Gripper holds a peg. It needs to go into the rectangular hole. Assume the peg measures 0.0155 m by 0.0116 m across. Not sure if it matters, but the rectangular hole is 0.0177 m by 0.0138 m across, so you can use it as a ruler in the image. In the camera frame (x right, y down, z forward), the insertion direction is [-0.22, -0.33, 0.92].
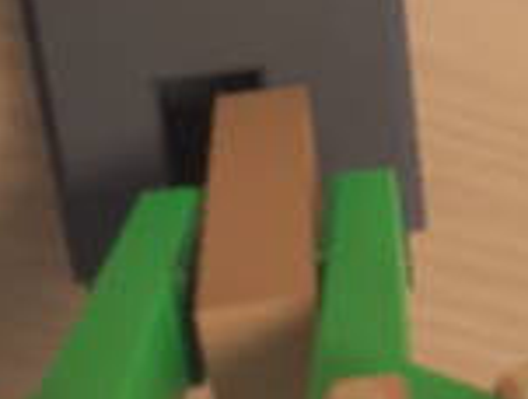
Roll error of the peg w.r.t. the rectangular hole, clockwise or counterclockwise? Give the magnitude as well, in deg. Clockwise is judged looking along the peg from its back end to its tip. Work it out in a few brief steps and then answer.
Across its tip, its midline runs from [225, 149] to [312, 138]
Matched to the rectangular hole, that would run from [225, 149] to [312, 139]
So it's rolled about 1° counterclockwise
Final answer: 1° counterclockwise

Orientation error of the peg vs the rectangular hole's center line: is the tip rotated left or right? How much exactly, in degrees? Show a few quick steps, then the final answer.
Tip at [269, 144]
50 mm back along its center line: [267, 336]
If it were straight, that would be at [293, 322]
The difference has a component of 27.1 px left
At about 9.7 px/mm, that's 27.1 / 9.7 = 2.8 mm
Its back end leans asin(2.8 / 50) = 3° that way, so its tip points right
Final answer: 3° right

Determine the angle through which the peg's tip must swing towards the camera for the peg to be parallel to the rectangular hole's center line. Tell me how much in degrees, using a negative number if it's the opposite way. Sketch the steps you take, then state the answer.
Tip at [269, 144]
50 mm back along its center line: [267, 336]
If it were straight, that would be at [293, 322]
The difference has a component of 10.4 px farther from the camera
At about 8.43 px/mm, that's 10.4 / 8.43 = 1.2 mm
Its back end leans asin(1.2 / 50) = 1° that way, so its tip points closer to the camera
Final answer: -1

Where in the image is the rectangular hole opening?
[216, 139]

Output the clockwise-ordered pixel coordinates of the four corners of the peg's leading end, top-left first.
[217, 97], [304, 86], [319, 189], [234, 201]

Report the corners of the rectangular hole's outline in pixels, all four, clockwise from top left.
[154, 85], [260, 71], [276, 191], [174, 206]

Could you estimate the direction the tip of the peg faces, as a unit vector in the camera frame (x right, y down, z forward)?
[-0.17, -0.36, 0.92]

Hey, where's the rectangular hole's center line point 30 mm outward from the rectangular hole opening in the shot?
[221, 235]

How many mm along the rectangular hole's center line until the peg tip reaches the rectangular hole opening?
0.6 mm

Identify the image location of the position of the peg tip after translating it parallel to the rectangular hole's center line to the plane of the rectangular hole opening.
[268, 142]
